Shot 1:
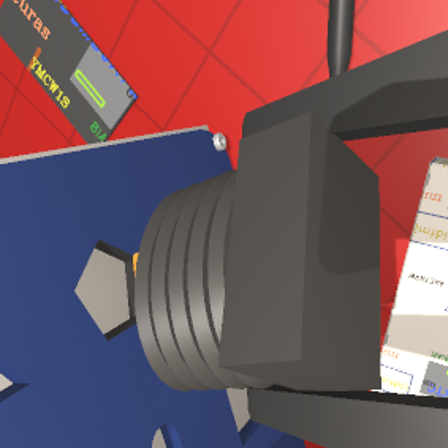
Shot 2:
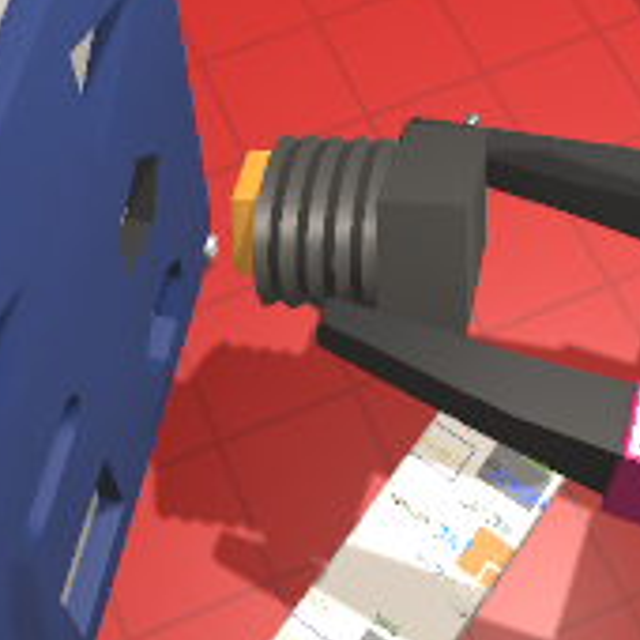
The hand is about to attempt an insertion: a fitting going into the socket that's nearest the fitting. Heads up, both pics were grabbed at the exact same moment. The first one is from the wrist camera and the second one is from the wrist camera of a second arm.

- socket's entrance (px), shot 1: [115, 289]
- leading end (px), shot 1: [170, 289]
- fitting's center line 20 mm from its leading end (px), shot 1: [236, 275]
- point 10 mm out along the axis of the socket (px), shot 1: [144, 285]
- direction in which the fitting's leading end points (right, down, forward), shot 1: [-0.75, 0.16, 0.64]
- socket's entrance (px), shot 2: [139, 209]
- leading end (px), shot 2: [245, 216]
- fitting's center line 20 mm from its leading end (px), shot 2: [346, 221]
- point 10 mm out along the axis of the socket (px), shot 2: [187, 219]
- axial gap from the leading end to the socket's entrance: 22.4 mm
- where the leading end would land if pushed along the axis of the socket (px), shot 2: [135, 195]
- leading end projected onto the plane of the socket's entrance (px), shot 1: [99, 298]

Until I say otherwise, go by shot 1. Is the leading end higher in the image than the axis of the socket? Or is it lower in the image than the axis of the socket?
lower

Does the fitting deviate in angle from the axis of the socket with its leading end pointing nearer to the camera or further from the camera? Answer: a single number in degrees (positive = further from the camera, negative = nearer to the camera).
+8

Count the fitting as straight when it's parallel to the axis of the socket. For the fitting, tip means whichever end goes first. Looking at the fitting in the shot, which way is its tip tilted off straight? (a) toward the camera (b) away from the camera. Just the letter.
b

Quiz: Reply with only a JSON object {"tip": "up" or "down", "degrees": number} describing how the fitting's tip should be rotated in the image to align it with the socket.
{"tip": "up", "degrees": 3}

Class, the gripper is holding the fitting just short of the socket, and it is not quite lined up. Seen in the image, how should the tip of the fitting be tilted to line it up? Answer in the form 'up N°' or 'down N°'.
up 3°

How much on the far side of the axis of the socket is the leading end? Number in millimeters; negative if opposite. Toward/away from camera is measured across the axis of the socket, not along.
-5.8

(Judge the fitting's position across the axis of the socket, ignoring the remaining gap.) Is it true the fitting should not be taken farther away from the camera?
No

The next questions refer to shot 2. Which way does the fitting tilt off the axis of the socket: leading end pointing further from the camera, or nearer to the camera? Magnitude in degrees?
further, 4°
